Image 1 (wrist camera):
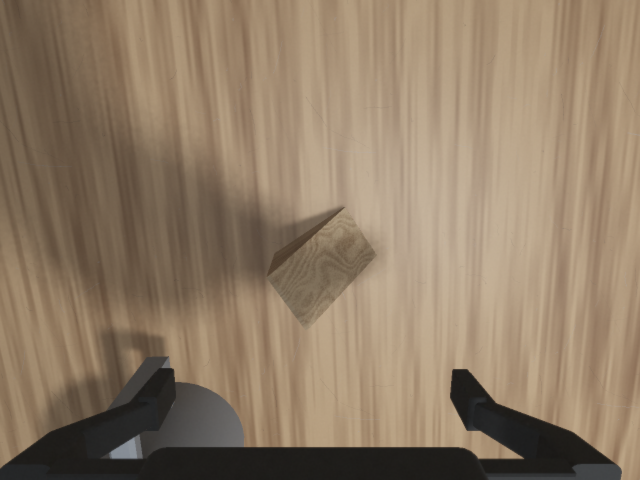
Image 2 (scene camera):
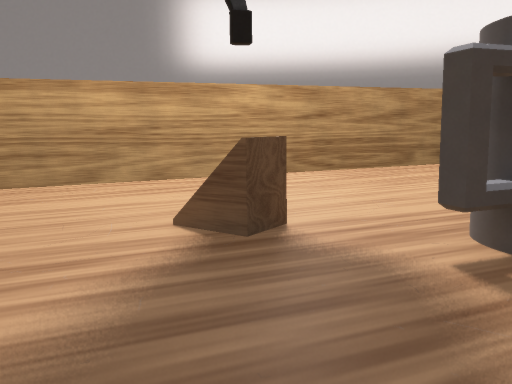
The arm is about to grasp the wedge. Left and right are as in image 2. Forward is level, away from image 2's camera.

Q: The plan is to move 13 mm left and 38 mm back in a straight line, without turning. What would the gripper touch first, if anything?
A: Nothing
